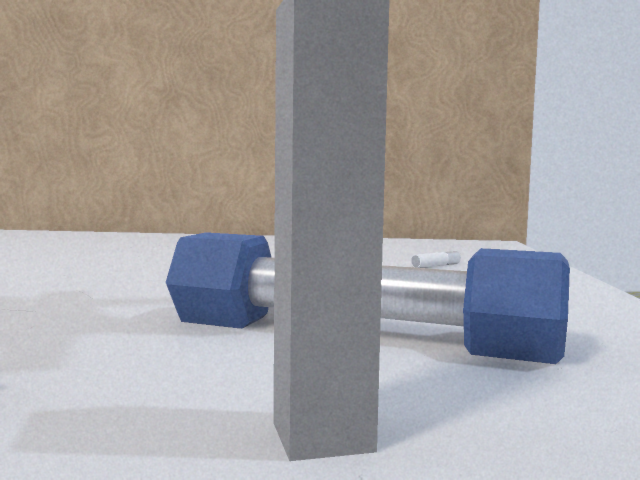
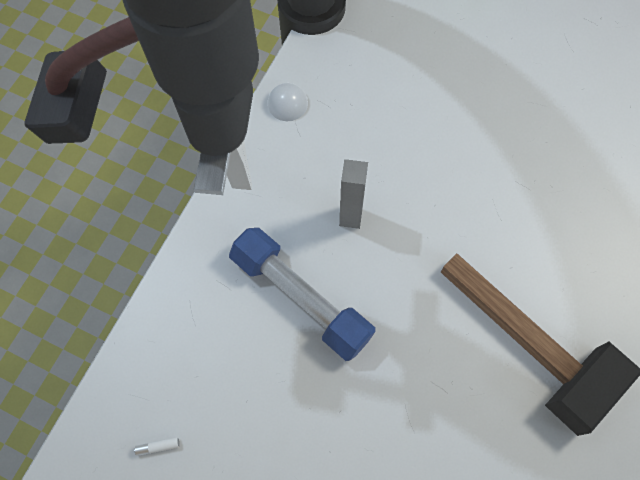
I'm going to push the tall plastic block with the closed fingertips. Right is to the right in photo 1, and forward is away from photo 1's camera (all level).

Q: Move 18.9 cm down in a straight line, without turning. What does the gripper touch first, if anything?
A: The dumbbell
